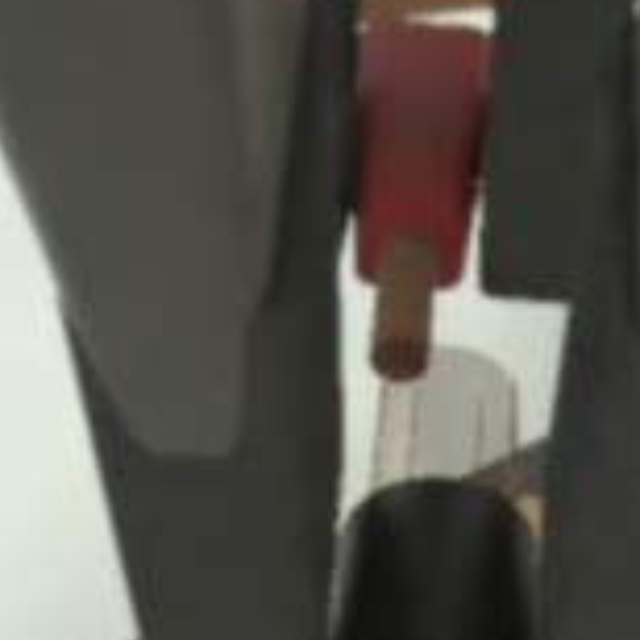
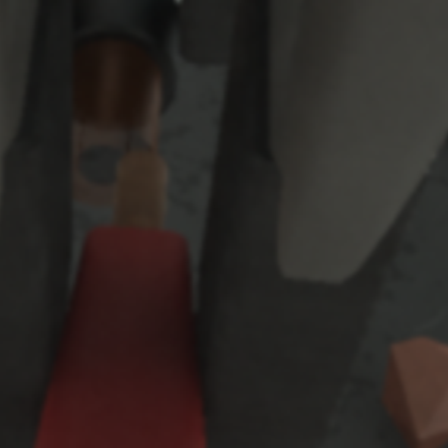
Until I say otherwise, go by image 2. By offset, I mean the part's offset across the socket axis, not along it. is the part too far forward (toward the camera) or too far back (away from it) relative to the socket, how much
too far forward, 1 mm
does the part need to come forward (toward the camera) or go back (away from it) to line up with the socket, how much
back, 1 mm
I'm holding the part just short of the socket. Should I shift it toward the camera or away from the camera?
I should shift it away from the camera.
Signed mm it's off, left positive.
-3 mm
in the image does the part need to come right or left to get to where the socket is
left
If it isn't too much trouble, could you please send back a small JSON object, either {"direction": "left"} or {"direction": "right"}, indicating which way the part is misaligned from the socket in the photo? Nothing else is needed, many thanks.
{"direction": "right"}
